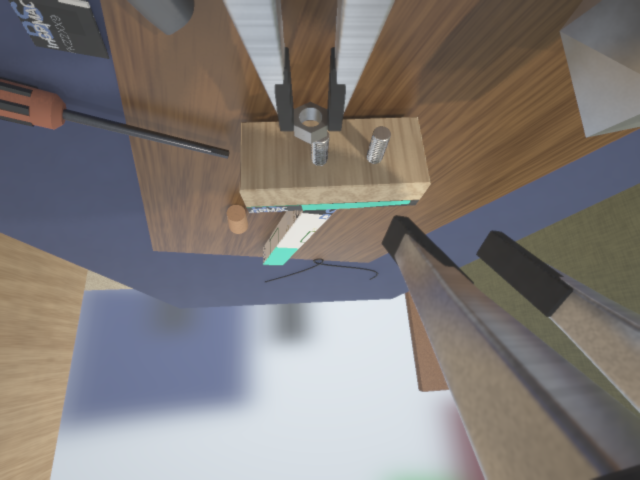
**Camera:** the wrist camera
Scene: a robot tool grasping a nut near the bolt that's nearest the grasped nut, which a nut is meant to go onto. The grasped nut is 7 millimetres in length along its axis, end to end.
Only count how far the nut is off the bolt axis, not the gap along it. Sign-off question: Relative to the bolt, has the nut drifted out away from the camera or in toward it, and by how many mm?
In toward the camera, 2.7 mm

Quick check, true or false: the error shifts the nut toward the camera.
True

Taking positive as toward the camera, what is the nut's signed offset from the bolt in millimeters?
+2.7 mm

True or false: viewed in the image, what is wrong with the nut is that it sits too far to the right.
False

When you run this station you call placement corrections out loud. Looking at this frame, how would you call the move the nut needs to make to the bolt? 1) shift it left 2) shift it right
2

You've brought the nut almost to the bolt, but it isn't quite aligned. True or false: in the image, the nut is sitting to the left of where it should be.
True
